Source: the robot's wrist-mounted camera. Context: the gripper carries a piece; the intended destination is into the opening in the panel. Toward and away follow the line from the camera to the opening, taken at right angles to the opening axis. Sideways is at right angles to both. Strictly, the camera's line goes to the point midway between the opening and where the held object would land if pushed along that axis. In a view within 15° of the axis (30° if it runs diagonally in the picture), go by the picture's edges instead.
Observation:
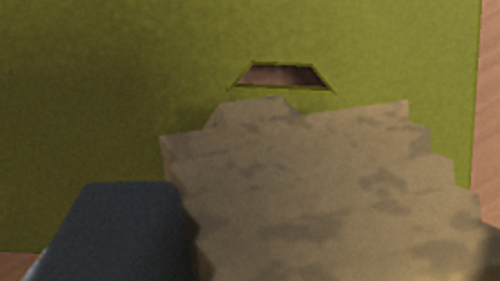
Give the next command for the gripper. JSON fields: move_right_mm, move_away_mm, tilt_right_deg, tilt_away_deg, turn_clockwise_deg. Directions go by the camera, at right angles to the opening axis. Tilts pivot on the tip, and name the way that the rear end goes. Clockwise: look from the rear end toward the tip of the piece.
{"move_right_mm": 1.8, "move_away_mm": 1.8, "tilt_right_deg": -21, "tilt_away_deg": 2, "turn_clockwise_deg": 4}
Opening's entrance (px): [281, 78]
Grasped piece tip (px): [250, 108]
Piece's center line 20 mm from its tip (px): [293, 194]
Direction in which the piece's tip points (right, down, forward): [-0.31, -0.60, 0.74]
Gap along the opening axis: 21.5 mm
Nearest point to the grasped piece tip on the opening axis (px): [258, 129]
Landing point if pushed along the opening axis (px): [274, 59]
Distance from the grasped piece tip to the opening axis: 2.5 mm
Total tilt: 21°
